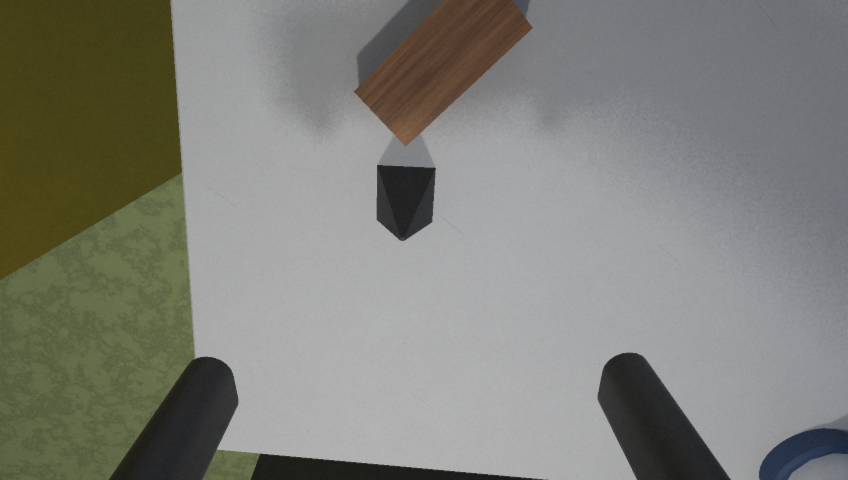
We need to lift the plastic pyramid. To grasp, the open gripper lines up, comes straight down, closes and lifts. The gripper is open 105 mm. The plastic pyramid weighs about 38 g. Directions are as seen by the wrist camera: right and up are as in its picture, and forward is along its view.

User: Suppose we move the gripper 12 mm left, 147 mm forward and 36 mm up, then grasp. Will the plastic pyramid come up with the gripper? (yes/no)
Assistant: no

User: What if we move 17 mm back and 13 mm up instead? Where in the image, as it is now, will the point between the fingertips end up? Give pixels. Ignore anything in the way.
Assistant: (418, 354)

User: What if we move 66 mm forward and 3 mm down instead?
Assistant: (420, 343)

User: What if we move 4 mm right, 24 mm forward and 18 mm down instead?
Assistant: (430, 416)

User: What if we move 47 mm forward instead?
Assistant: (420, 347)

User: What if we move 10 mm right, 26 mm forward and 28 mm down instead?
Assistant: (447, 443)

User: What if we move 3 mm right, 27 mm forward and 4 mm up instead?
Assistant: (429, 349)

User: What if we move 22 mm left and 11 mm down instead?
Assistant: (341, 421)

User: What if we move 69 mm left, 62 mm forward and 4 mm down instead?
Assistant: (256, 347)
